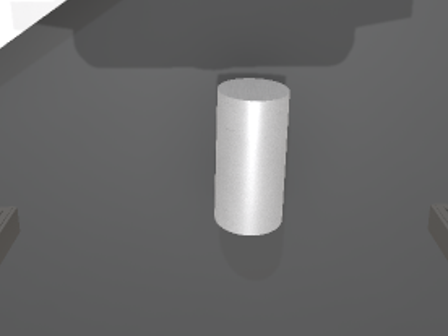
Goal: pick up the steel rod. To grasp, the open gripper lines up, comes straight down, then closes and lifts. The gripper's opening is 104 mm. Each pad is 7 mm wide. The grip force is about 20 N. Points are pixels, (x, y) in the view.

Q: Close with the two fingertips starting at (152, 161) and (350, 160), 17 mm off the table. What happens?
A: It's held firmly, and lifts cleanly.
